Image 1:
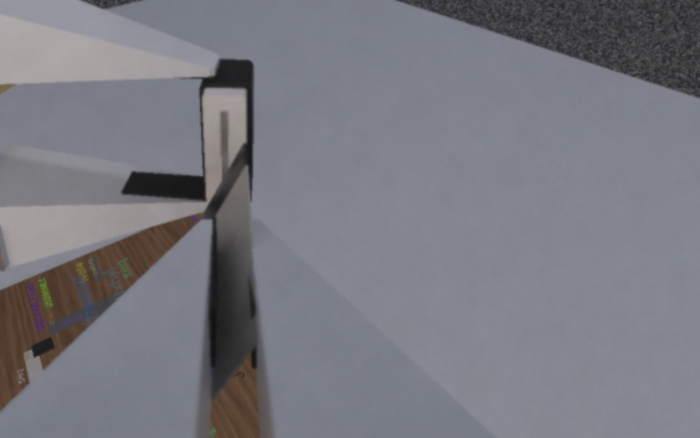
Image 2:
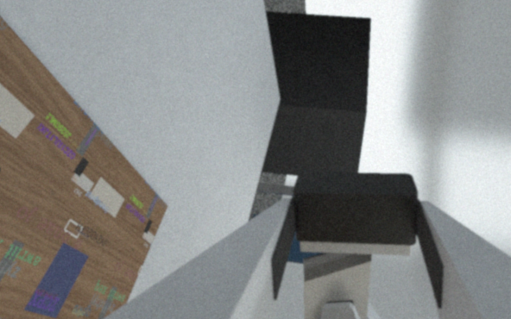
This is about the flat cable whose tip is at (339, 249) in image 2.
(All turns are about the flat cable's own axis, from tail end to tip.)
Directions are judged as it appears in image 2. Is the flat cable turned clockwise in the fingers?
no
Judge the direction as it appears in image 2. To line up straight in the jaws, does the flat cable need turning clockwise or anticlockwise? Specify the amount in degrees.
26 degrees clockwise
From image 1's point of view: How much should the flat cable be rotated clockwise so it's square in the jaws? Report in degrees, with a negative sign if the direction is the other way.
-26
